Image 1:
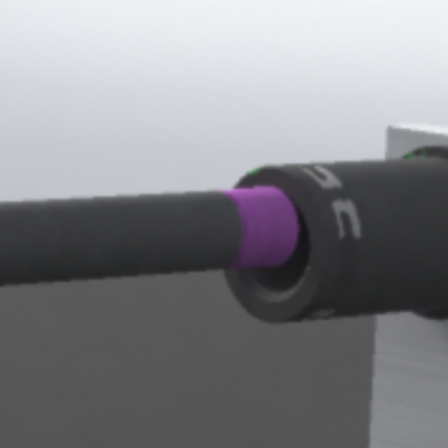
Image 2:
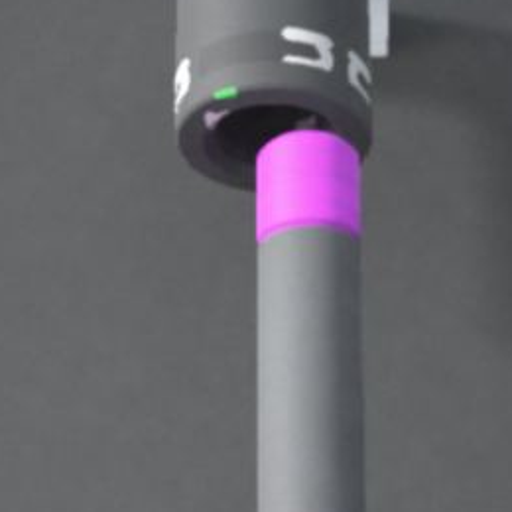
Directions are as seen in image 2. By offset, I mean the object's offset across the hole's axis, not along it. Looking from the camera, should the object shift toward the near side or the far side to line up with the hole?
Far side
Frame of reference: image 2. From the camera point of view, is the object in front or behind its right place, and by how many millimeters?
In front, 4.1 mm
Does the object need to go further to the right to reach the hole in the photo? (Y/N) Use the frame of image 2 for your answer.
N
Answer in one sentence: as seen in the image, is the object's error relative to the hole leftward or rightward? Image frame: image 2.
Its error is rightward.
